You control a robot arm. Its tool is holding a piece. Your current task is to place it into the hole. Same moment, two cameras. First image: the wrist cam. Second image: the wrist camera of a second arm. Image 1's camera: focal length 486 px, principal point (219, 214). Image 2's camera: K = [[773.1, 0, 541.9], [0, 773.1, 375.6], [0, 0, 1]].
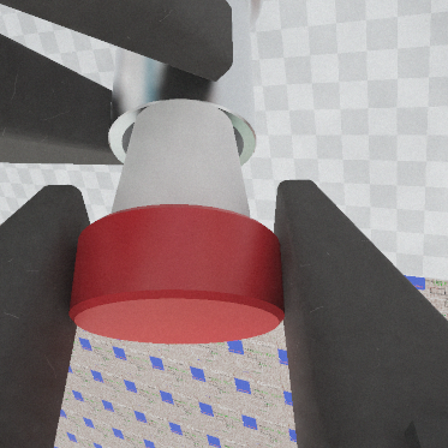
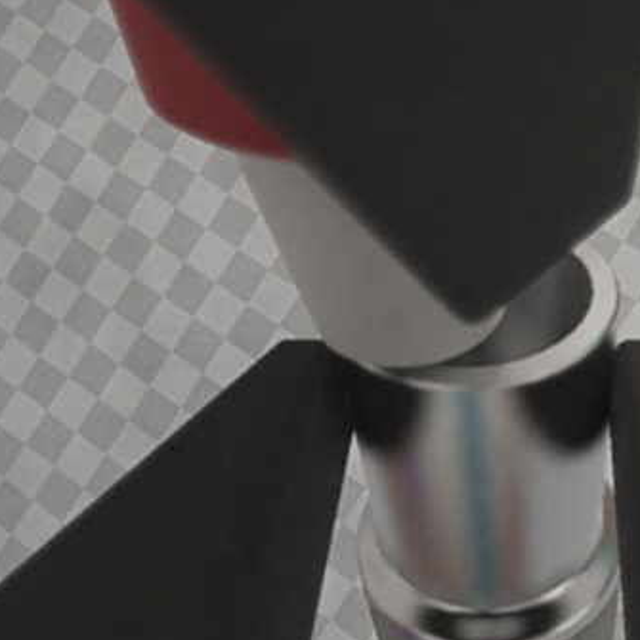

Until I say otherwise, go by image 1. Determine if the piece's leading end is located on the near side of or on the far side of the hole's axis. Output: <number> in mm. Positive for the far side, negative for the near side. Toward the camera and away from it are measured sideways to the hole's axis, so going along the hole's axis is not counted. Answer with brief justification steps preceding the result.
Image 1: tip at (183, 130), hole at (183, 147)
Image 2: tip at (410, 302), hole at (473, 287)
Let g be the gap along the axis, d the offset away from image 1's camera, and s the offset to the right in image 1
s ≈ 0.1 mm
In image 1 it looks -3.4 mm out along the axis: 0.84 g + 0.54 d = -3.4
In image 2 it looks -7.0 mm across the axis (right is positive): 0.9 d - 0.43 s = -7.0
Solving: g = 0.9 mm, d = -7.7 mm
So: -7.7

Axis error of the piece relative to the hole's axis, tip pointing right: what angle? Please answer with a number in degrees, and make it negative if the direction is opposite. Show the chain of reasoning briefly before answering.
Tip at (183, 130)
30 mm back along its center line: (180, 267)
If it were straight, that would be at (181, 268)
The difference has a component of 1.8 px left
At about 5.52 px/mm, that's 1.8 / 5.52 = 0.3 mm
Its back end leans asin(0.3 / 30) = 1° that way, so its tip points right
So: 1

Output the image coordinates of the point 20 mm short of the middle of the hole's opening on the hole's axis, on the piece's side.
(181, 229)

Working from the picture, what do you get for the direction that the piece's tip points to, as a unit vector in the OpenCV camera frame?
[-0.01, -0.90, 0.43]

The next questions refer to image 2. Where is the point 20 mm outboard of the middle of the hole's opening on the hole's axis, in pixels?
(461, 116)

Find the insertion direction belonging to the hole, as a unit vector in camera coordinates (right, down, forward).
[0.00, 0.73, 0.68]

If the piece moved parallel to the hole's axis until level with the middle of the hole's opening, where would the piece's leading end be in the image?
(411, 309)

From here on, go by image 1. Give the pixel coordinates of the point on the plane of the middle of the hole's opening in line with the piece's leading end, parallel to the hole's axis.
(183, 127)
